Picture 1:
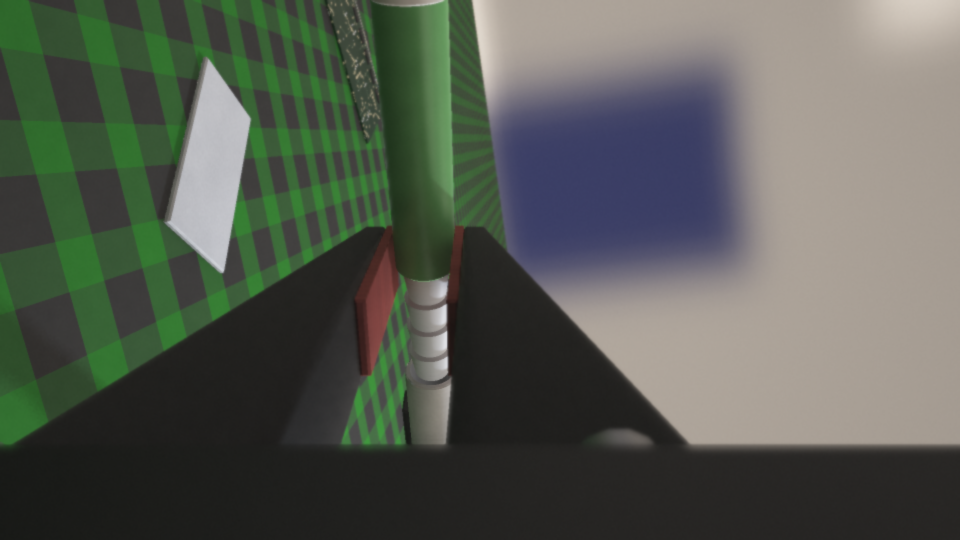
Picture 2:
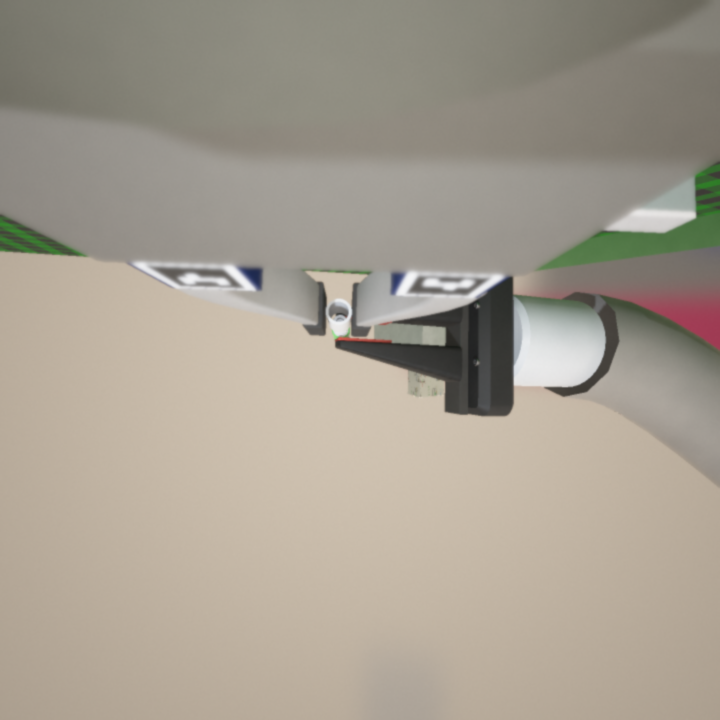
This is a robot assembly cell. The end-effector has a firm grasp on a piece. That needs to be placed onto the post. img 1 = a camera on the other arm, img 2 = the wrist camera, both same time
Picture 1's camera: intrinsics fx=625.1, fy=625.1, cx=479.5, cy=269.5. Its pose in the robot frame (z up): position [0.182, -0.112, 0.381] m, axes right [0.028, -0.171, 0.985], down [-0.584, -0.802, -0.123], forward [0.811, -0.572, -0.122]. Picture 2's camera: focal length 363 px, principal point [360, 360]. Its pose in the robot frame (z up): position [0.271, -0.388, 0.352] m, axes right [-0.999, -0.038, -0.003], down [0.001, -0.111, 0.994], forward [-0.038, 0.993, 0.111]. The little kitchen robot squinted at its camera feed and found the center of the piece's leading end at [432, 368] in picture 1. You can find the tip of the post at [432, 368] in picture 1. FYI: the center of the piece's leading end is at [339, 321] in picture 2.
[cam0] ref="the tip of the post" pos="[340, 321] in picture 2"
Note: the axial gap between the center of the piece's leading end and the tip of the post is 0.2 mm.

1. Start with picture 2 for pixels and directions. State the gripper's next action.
It's lined up and straight, so slide it straight on.
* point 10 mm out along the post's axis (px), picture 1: [434, 402]
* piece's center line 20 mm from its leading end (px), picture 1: [436, 432]
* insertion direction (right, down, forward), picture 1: [0.00, -0.81, -0.58]
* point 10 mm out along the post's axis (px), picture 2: [339, 318]
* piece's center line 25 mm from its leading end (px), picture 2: [338, 312]
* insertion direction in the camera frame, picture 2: [-0.04, 0.06, 1.00]
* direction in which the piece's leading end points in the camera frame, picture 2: [-0.04, 0.06, 1.00]
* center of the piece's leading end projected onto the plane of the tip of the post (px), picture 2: [339, 321]
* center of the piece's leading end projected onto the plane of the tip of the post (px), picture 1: [432, 368]
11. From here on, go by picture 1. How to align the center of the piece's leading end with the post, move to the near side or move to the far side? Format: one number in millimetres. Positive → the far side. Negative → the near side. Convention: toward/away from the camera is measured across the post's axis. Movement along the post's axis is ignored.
-0.2
